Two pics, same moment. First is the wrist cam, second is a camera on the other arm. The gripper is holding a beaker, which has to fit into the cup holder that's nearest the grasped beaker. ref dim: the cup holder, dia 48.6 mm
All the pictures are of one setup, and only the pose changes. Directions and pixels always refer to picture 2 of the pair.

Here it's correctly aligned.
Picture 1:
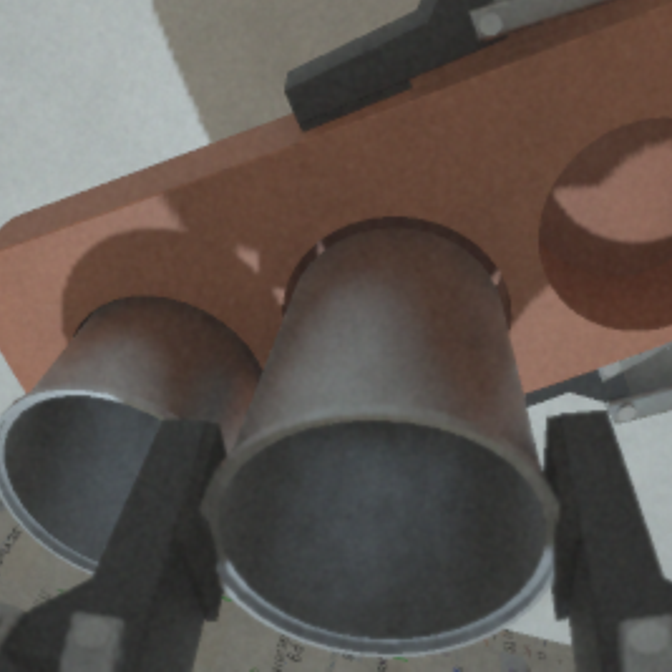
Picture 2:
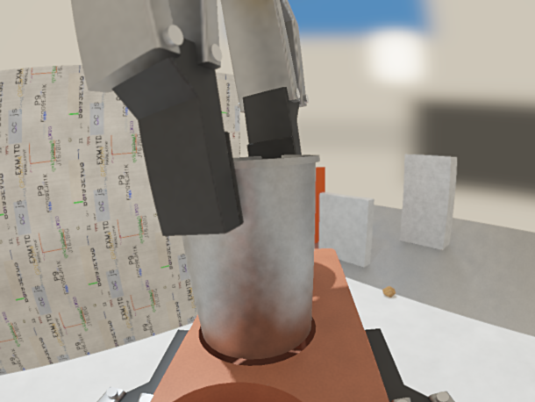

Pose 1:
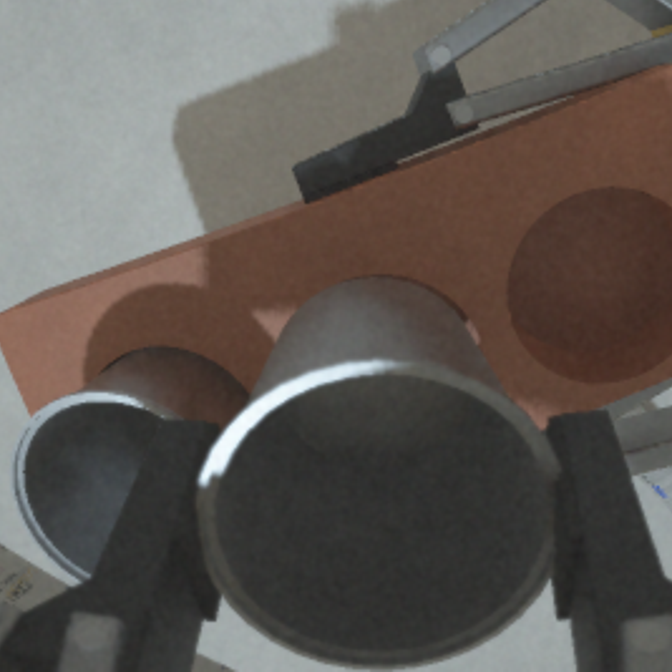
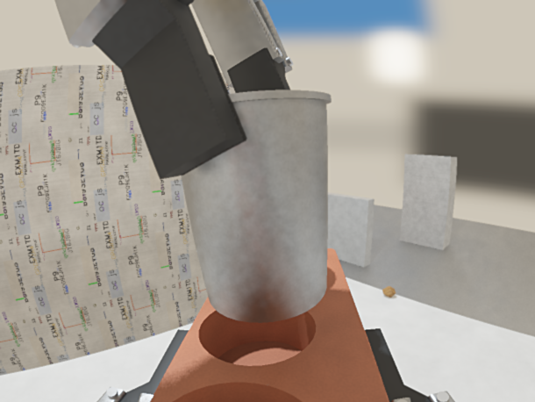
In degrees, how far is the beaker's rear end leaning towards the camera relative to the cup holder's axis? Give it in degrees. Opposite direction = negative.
4
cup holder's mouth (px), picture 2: (256, 326)
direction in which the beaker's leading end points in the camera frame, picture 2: [0.08, 0.96, 0.28]

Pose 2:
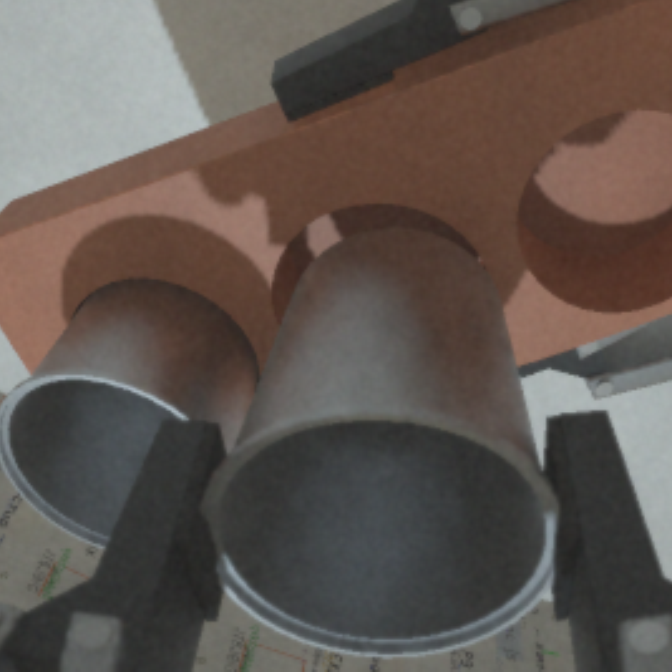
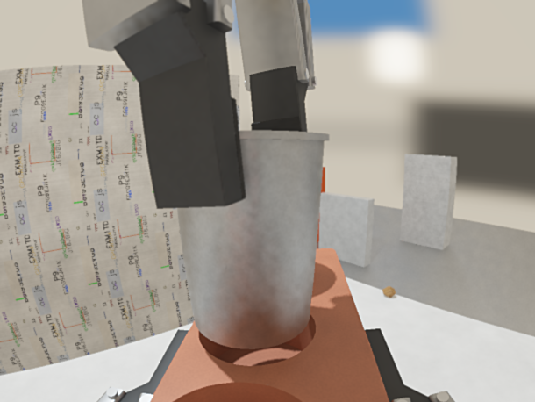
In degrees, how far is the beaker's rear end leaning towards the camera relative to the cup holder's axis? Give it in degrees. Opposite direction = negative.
2
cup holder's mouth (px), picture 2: (256, 326)
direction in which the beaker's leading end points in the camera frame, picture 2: [-0.01, 0.97, 0.23]

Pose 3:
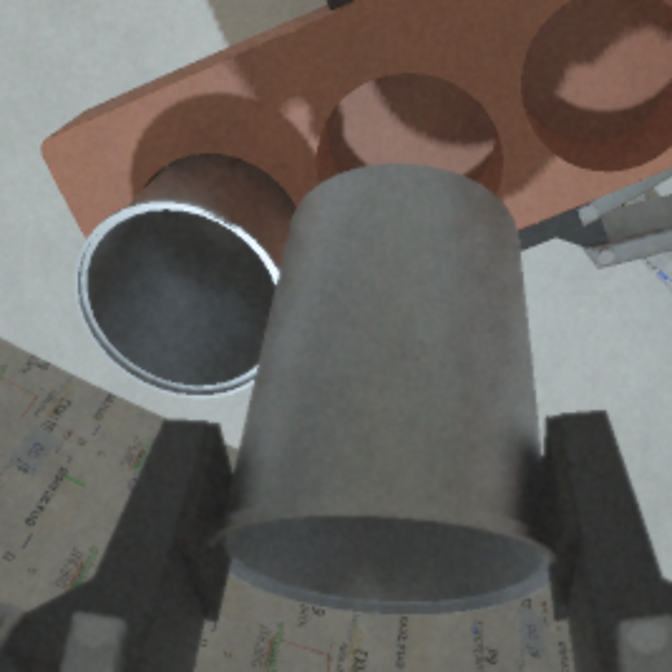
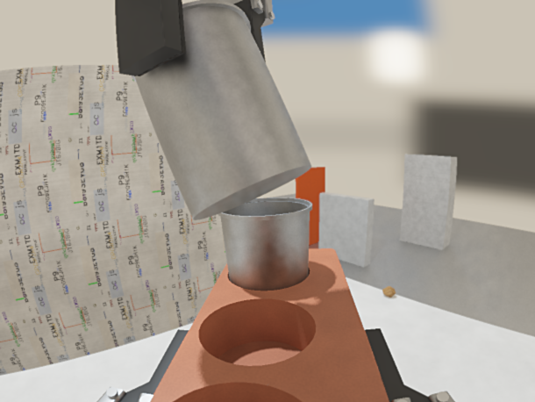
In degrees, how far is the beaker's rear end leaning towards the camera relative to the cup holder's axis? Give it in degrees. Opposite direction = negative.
-15
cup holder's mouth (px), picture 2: (256, 326)
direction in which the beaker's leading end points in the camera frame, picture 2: [0.41, 0.91, -0.01]

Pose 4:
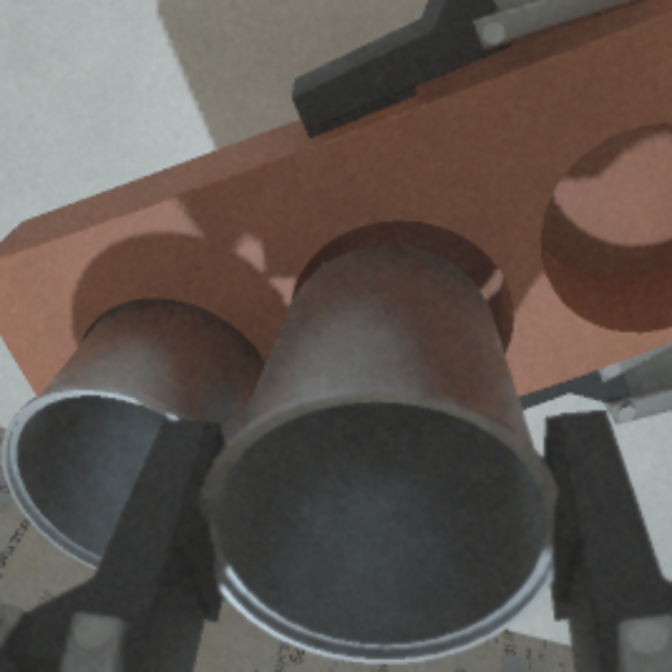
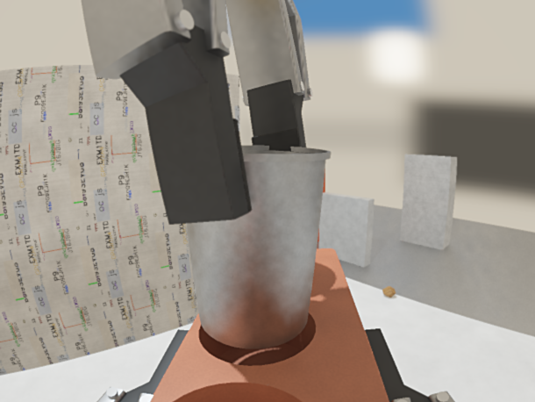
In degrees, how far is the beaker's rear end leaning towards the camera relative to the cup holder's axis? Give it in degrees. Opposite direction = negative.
4
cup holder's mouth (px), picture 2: (256, 326)
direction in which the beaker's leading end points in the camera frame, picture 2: [-0.03, 0.96, 0.26]
